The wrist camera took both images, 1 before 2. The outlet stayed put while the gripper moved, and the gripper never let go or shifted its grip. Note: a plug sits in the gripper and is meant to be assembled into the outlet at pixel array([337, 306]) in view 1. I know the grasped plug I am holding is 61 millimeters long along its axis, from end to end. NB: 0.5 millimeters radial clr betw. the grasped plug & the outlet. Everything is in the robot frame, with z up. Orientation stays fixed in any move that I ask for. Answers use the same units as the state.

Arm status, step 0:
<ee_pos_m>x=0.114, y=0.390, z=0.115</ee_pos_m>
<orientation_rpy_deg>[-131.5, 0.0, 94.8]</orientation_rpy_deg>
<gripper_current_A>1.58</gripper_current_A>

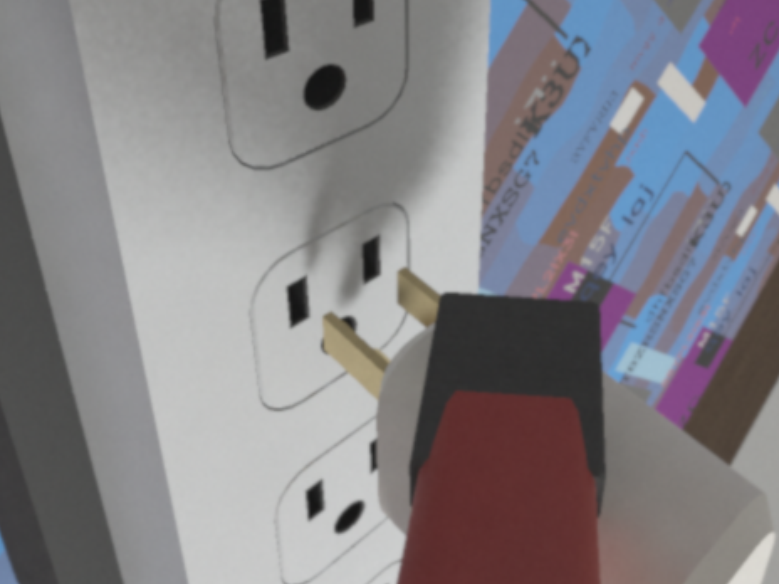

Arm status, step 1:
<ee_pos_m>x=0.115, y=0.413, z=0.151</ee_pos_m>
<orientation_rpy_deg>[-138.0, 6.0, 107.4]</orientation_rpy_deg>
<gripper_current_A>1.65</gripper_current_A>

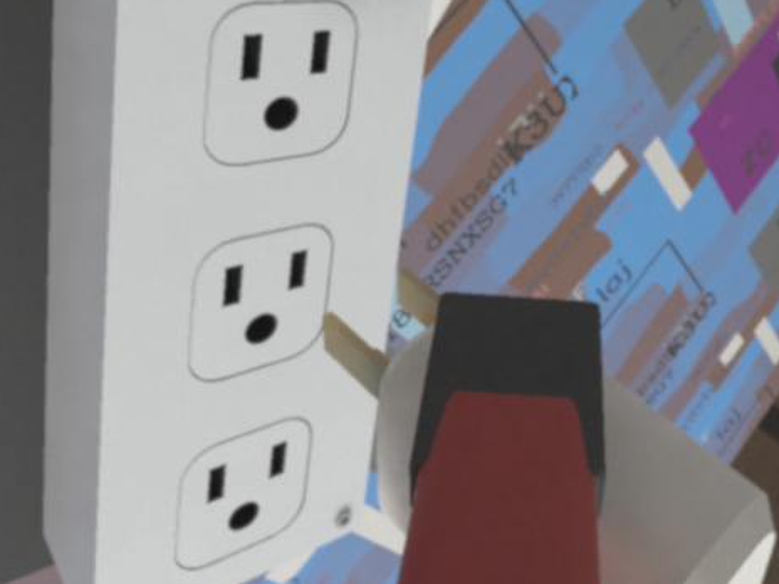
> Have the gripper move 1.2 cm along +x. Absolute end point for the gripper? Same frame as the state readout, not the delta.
x=0.127, y=0.413, z=0.151
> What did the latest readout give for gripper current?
1.65 A
